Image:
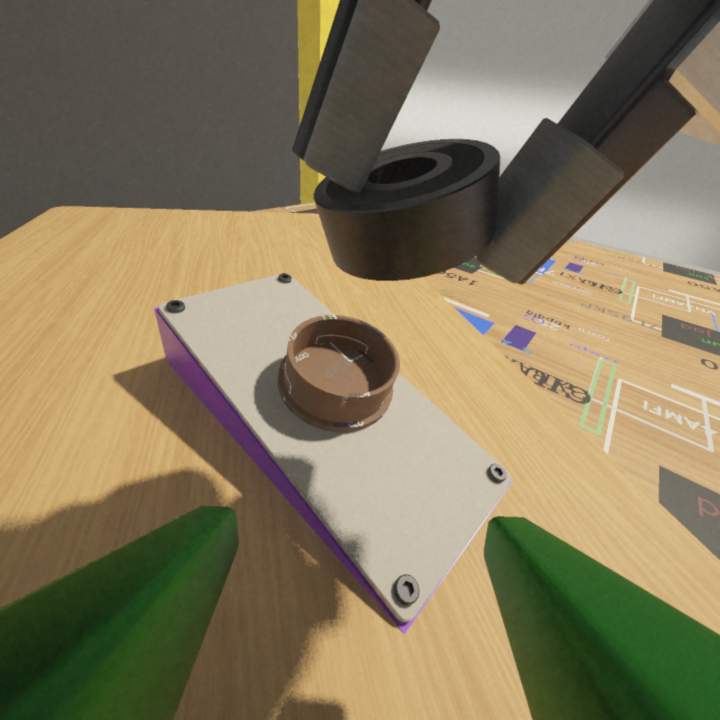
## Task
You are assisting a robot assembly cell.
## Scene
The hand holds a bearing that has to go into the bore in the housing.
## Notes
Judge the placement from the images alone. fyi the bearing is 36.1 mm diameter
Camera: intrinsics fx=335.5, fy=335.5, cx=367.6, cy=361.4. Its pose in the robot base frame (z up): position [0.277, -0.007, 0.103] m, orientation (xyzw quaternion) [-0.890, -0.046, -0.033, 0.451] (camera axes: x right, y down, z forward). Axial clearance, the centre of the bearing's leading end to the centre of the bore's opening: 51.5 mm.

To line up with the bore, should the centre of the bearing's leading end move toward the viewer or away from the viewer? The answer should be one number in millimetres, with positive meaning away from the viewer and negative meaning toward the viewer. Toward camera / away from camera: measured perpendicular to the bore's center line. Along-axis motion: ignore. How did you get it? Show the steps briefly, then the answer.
Leading end at (409, 235), bore at (345, 351)
Gap along the axis ≈ 51.5 mm
Pushed straight in, it lands at (356, 382)
Its miss has a component of 26.0 px toward the viewer
Scale that way ≈ 2.08 px/mm
Offset = 26.0 / 2.08 = 12.5 mm
So: 12.5
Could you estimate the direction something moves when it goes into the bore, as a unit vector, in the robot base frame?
[-0.16, 0.14, -0.98]
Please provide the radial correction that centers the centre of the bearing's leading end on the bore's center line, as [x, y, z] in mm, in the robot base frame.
[-5.1, 13.0, 2.7]
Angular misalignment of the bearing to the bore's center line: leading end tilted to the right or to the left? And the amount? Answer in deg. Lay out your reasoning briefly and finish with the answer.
Leading end at (409, 235)
10 mm back along its center line: (403, 187)
If it were straight, that would be at (426, 188)
The difference has a component of 22.0 px to the left
At about 4.95 px/mm, that's 22.0 / 4.95 = 4.4 mm
Its back end leans asin(4.4 / 10) = 26° that way, so its leading end points to the right
So: right, 26 deg
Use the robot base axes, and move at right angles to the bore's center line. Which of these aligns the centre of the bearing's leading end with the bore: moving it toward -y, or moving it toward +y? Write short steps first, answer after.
Move to the right ≈ -6.7 mm, along [0.98, -0.10, -0.18]
Move away from the viewer ≈ 12.5 mm, along [0.12, 0.99, 0.12]
y: -6.7 × -0.1 + 12.5 × 0.99 = 13.0 mm
So: +y
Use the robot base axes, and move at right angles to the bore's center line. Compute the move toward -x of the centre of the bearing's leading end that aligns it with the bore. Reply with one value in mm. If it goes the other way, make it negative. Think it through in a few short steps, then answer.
Move to the right ≈ -6.7 mm, along [0.98, -0.10, -0.18]
Move away from the viewer ≈ 12.5 mm, along [0.12, 0.99, 0.12]
x: -6.7 × 0.98 + 12.5 × 0.12 = -5.1 mm
So: 5.1
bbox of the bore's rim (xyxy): [293, 317, 395, 392]
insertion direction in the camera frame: [-0.25, 0.68, 0.69]
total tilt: 27 deg
